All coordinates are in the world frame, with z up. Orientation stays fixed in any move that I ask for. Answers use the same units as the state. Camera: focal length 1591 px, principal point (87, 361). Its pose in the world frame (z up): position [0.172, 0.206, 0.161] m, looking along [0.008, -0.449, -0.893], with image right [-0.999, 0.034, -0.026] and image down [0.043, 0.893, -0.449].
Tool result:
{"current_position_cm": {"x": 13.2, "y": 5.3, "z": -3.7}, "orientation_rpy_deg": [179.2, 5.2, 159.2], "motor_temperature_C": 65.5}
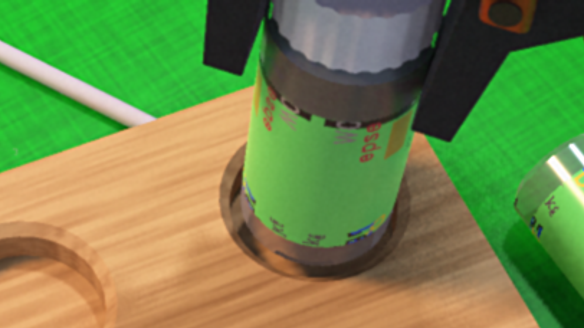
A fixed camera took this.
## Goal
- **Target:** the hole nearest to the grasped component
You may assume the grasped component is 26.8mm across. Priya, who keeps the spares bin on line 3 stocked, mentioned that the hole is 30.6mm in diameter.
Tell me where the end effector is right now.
{"x": 13.2, "y": 5.3, "z": -3.7}
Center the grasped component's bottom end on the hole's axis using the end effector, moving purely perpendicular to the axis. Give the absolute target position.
{"x": 13.2, "y": 5.1, "z": -3.7}
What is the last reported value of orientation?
[179.2, 5.2, 159.2]
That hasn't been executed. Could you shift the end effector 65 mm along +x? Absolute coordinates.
{"x": 19.7, "y": 5.3, "z": -3.7}
